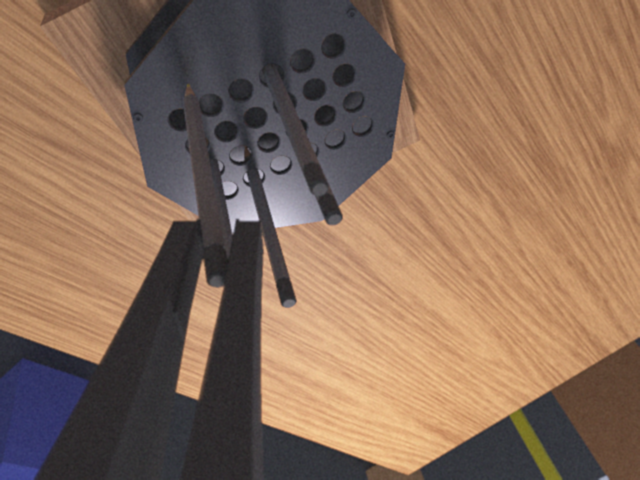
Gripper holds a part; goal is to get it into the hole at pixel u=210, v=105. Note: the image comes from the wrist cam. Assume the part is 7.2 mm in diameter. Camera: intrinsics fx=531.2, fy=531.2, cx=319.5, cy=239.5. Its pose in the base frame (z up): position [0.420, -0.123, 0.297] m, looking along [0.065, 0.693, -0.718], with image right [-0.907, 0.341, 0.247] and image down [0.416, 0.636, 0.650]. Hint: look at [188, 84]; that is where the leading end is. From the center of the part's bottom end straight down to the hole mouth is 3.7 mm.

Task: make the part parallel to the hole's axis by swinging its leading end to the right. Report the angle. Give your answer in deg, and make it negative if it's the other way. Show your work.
Leading end at [188, 84]
50 mm back along its center line: [196, 140]
If it were straight, that would be at [196, 140]
The difference has a component of 0.0 px to the left
At about 2.58 px/mm, that's 0.0 / 2.58 = 0.0 mm
Its rear end leans asin(0.0 / 50) = 0° that way
=> 0
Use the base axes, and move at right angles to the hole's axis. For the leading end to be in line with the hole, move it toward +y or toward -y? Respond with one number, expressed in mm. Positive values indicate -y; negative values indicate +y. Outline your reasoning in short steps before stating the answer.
Move to the right ≈ 8.6 mm, along [-0.94, 0.33, 0.00]
Move further from the camera ≈ 13.9 mm, along [0.33, 0.94, 0.00]
y: 8.6 × 0.33 + 13.9 × 0.94 = 15.9 mm
=> -15.9
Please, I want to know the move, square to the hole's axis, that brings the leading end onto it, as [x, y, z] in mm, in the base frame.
[-3.5, 16.0, 0.0]
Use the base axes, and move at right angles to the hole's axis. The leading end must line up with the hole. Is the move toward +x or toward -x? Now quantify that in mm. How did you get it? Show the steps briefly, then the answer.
Move to the right ≈ 8.6 mm, along [-0.94, 0.33, 0.00]
Move further from the camera ≈ 13.9 mm, along [0.33, 0.94, 0.00]
x: 8.6 × -0.94 + 13.9 × 0.33 = -3.5 mm
=> 3.5 mm -x
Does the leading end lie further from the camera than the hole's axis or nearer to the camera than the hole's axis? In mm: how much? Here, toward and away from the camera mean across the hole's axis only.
13.9 mm nearer
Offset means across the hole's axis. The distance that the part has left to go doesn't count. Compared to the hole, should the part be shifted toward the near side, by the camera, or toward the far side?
Toward the far side, 13.9 mm.
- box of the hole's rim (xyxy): [199, 94, 222, 115]
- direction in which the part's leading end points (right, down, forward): [-0.25, -0.65, 0.72]
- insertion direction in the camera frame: [-0.25, -0.65, 0.72]
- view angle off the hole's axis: 27 deg
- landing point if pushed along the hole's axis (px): [187, 80]
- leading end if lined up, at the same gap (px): [211, 109]
